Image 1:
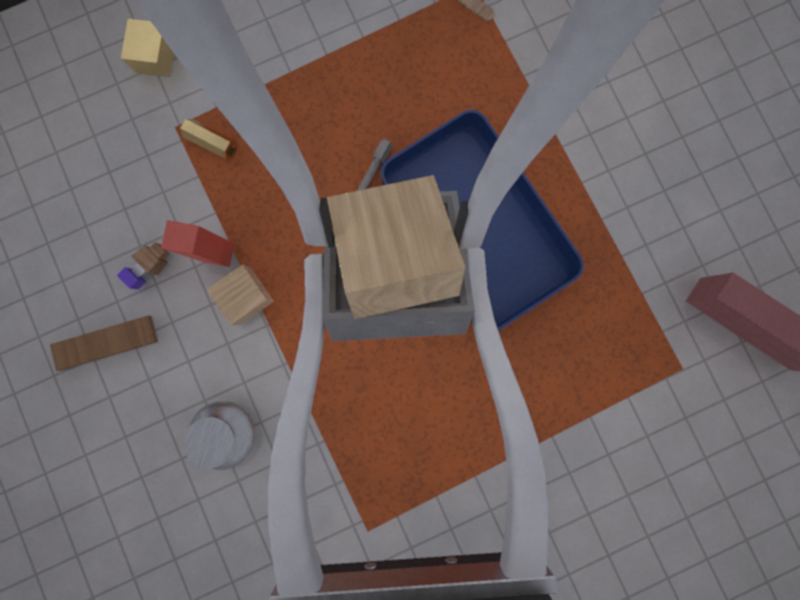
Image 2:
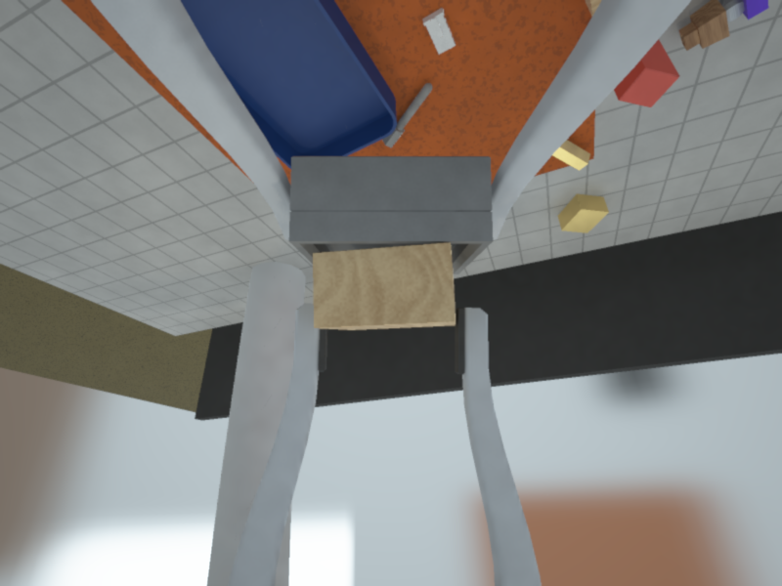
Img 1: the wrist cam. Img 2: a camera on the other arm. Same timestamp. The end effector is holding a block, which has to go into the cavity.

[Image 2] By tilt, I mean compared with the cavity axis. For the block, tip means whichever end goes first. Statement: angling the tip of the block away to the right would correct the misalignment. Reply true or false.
true

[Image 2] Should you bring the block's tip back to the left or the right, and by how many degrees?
The right, 2.3°

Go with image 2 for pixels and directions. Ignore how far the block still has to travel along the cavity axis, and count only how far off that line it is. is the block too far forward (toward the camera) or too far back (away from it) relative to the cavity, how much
too far forward, 6.0 mm
